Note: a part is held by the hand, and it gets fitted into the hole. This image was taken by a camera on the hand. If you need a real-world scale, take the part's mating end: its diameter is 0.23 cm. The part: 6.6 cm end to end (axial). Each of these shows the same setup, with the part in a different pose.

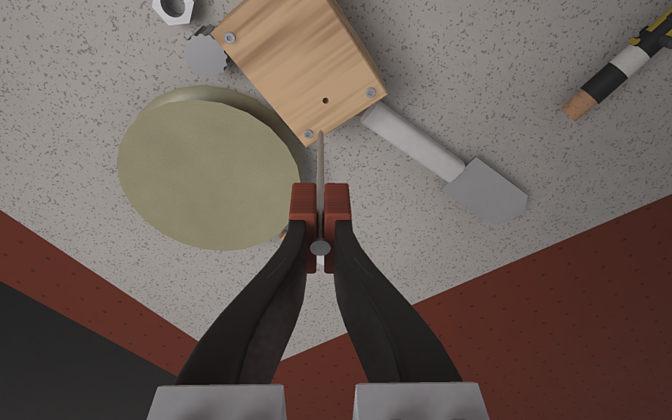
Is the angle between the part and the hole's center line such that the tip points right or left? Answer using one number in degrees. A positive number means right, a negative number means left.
0.0

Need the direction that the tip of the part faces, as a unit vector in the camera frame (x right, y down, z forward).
[-0.03, -0.60, 0.80]

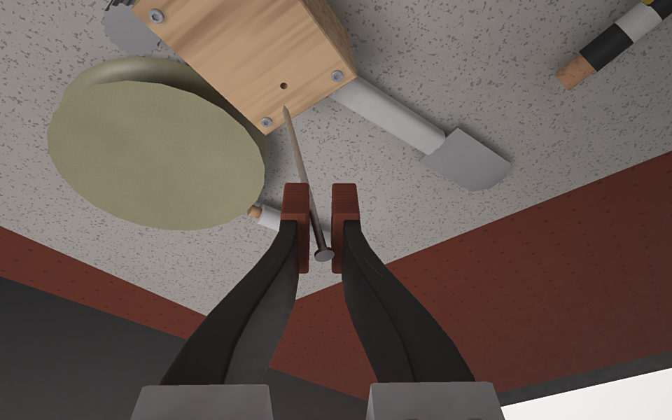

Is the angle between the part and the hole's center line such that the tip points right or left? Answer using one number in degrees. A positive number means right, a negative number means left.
-9.2

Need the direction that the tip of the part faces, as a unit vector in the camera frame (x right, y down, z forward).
[-0.24, -0.74, 0.63]
